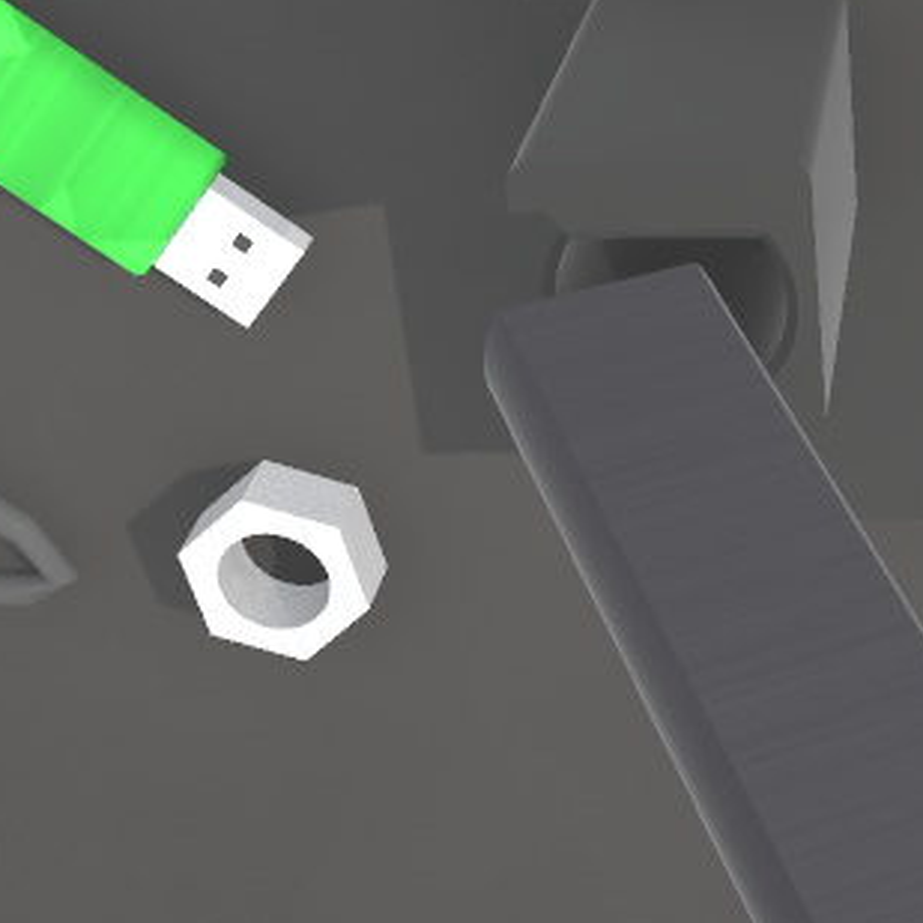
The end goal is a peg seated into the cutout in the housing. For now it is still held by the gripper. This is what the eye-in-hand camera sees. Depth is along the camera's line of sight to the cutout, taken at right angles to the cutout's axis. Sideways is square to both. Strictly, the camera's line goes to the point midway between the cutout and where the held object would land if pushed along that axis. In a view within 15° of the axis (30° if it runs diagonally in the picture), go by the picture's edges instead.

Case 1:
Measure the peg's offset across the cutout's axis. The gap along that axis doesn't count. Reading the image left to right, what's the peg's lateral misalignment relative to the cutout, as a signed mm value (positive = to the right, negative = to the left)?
-4.2 mm

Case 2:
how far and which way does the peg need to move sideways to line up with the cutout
4.2 mm right

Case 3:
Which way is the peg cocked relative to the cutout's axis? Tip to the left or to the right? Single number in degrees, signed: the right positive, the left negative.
-29

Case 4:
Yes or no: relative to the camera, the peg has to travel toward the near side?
No

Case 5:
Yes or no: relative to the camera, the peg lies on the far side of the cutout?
No

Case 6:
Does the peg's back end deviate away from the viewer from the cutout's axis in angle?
yes

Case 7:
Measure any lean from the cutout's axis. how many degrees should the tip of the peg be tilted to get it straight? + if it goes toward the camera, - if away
-5°
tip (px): [602, 337]
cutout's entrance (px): [670, 305]
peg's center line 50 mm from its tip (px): [863, 810]
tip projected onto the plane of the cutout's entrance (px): [631, 250]
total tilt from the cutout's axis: 29°
